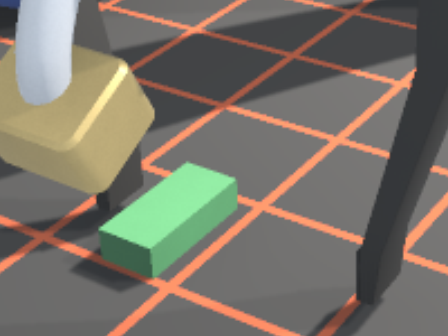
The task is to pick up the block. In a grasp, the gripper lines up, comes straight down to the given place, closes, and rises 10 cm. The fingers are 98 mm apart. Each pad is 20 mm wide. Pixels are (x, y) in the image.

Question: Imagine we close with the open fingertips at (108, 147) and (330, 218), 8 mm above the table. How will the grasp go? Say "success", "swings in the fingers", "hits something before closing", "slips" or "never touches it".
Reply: success
